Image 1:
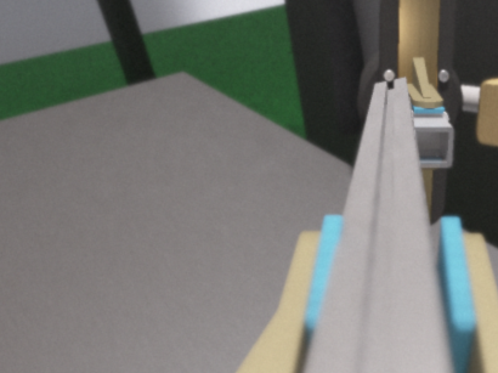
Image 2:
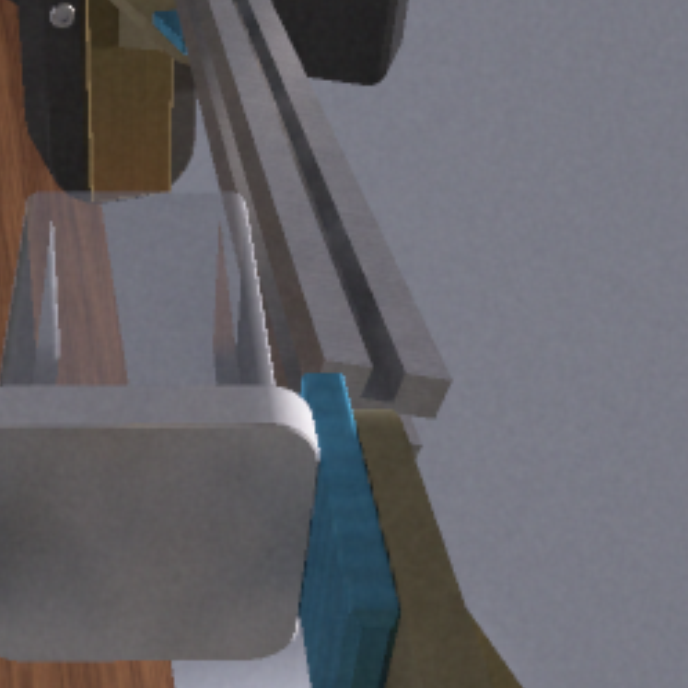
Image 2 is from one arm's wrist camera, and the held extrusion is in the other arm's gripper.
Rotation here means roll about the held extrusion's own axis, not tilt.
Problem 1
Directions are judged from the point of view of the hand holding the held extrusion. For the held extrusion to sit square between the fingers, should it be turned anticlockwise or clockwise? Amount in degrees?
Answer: clockwise, 13 degrees
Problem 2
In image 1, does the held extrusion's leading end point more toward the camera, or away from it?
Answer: away
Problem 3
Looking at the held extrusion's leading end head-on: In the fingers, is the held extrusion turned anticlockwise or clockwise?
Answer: clockwise
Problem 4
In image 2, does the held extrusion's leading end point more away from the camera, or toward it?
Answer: toward
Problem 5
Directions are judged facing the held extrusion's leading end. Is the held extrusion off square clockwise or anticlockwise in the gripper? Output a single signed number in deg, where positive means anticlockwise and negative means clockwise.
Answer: -13
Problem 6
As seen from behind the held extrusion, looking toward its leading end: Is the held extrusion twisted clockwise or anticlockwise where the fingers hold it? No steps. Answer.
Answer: anticlockwise
